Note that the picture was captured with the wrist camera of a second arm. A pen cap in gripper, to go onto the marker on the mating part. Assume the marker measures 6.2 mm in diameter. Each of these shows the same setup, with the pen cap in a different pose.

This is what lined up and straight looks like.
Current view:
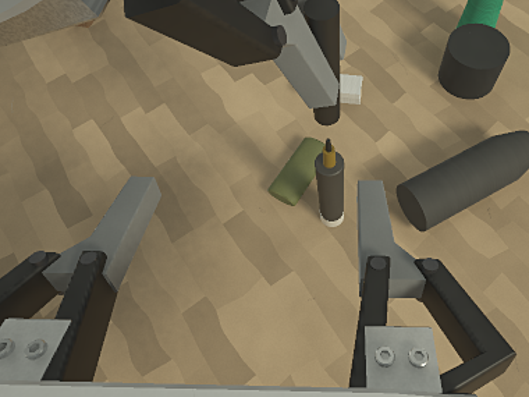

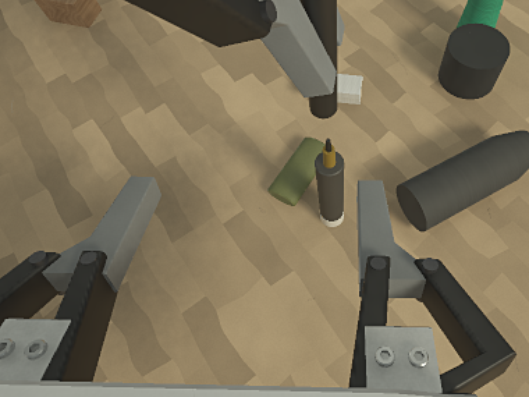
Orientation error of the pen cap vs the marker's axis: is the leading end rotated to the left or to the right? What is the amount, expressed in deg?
0 deg

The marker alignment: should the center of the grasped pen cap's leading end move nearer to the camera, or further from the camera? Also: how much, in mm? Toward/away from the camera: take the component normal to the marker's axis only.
3.7 mm further

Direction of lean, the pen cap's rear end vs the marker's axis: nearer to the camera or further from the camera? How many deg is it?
1 deg further

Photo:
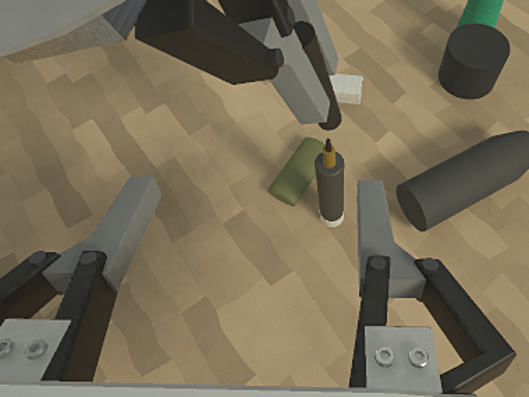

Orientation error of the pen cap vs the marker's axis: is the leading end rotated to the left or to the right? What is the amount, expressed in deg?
10 deg right

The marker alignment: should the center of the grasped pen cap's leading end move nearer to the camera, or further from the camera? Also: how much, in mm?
3.3 mm nearer

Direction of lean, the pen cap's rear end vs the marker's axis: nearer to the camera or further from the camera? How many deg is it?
5 deg nearer

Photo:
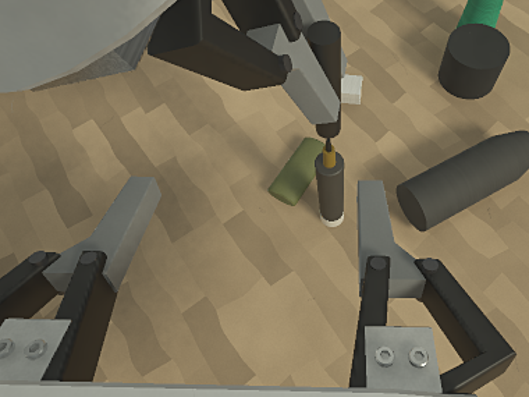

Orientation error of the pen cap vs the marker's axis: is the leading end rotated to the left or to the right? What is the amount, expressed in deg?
0 deg

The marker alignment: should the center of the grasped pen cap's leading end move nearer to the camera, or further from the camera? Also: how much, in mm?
0.1 mm further

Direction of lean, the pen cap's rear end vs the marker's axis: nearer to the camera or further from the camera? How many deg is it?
0 deg

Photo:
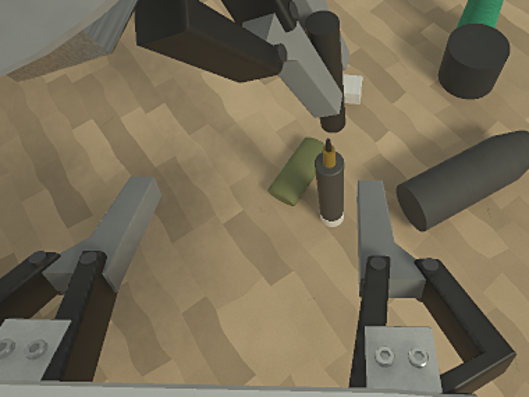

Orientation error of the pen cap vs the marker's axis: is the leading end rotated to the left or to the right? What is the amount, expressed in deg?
3 deg right

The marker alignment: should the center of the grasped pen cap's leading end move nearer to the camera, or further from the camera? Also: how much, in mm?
0.6 mm nearer

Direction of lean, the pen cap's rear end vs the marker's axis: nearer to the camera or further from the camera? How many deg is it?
0 deg

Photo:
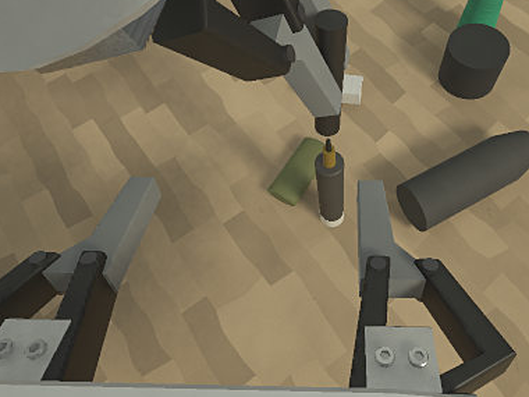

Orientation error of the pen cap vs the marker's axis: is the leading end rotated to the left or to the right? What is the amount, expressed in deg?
3 deg left

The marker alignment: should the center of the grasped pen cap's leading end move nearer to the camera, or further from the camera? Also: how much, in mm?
0.0 mm

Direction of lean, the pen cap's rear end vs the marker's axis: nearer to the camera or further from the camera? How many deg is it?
5 deg further
